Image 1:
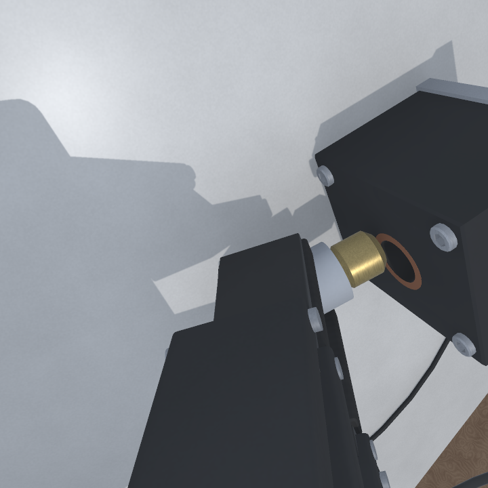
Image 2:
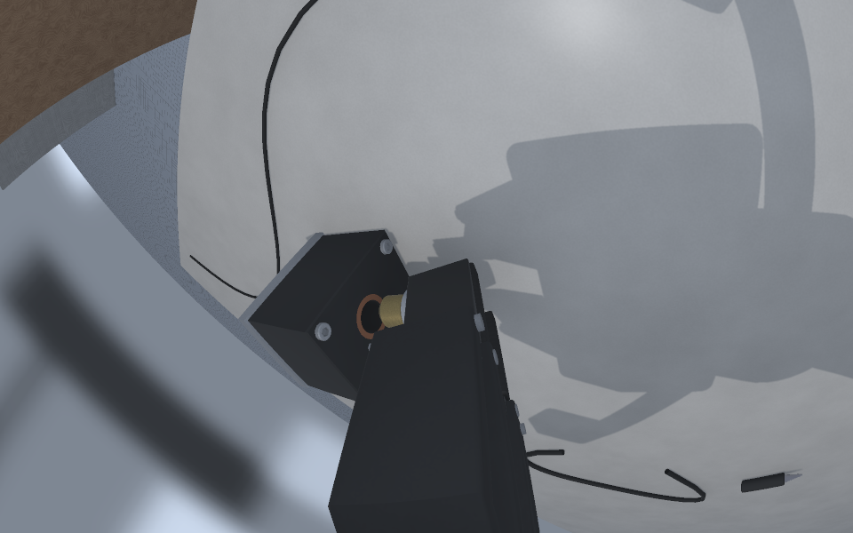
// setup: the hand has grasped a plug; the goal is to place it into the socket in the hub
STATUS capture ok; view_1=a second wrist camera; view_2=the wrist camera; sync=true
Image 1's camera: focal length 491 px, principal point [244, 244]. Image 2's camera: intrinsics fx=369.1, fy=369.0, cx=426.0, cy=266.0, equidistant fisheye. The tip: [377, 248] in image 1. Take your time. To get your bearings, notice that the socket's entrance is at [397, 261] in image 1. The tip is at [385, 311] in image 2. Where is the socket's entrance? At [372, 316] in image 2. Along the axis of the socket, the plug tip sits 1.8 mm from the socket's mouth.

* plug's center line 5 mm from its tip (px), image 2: [394, 311]
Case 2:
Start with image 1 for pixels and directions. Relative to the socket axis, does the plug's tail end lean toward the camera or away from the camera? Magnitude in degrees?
6 degrees away
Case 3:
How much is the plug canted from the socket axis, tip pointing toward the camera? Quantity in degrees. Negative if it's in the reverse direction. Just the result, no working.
+6
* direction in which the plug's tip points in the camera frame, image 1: [0.88, -0.47, 0.05]
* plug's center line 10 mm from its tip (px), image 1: [348, 264]
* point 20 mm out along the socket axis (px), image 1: [343, 298]
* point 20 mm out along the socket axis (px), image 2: [410, 320]
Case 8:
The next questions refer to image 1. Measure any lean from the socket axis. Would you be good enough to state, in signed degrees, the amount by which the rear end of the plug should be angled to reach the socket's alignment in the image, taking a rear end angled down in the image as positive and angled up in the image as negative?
+6°
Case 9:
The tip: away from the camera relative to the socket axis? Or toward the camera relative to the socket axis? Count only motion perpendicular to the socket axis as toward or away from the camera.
away
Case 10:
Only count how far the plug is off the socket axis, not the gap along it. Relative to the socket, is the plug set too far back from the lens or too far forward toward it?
Too far back from the lens, 2.2 mm.
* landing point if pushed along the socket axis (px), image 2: [382, 311]
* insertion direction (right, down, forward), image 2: [-0.83, 0.01, 0.55]
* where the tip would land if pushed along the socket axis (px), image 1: [382, 245]
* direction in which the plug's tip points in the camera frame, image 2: [-0.88, 0.10, 0.46]
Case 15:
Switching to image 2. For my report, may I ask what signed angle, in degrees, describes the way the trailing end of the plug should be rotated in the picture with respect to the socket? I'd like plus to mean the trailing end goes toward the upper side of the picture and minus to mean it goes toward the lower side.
-6°
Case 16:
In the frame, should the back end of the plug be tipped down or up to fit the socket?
down
